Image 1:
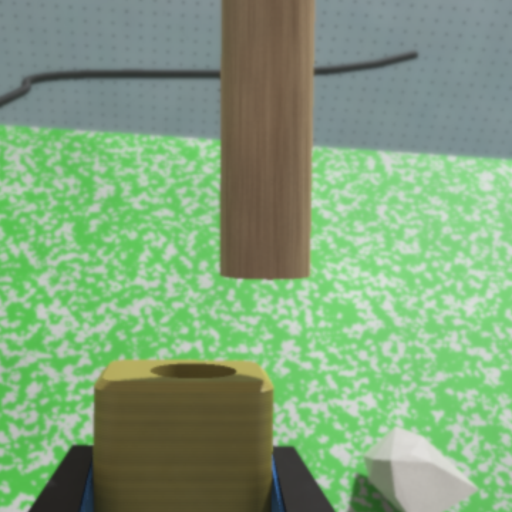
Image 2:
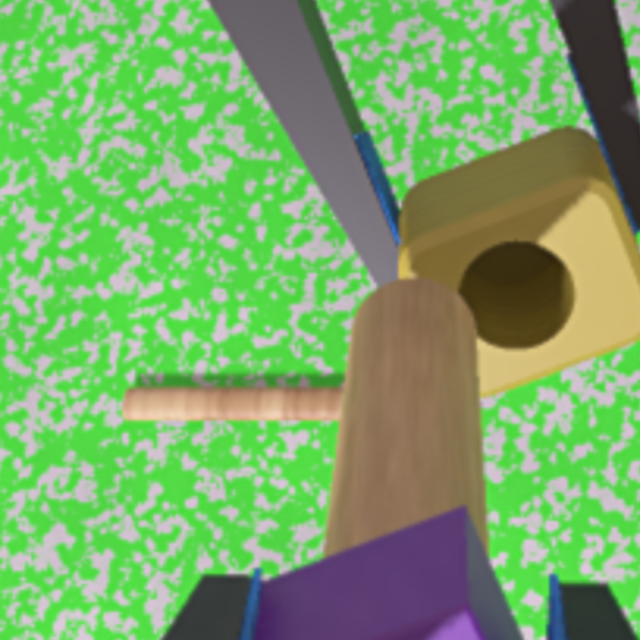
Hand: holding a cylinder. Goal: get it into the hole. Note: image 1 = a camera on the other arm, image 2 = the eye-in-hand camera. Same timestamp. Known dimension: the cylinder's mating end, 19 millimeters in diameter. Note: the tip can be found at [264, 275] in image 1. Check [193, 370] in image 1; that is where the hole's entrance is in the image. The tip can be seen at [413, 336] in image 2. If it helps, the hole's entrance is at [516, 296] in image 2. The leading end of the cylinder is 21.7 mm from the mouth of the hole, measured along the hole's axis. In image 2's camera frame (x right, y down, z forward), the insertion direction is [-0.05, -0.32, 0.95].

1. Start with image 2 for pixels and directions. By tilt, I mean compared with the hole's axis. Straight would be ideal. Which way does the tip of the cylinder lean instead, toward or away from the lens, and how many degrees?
Away from the lens, 2°

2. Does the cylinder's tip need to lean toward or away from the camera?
It needs to lean toward the camera.

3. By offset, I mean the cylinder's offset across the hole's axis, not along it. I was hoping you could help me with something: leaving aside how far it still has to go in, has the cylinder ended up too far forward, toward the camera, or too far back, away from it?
forward

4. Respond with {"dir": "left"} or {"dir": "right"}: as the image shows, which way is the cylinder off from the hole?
{"dir": "left"}
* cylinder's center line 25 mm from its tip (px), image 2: [411, 401]
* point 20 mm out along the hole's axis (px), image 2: [522, 343]
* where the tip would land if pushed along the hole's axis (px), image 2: [414, 285]
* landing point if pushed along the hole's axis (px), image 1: [263, 377]
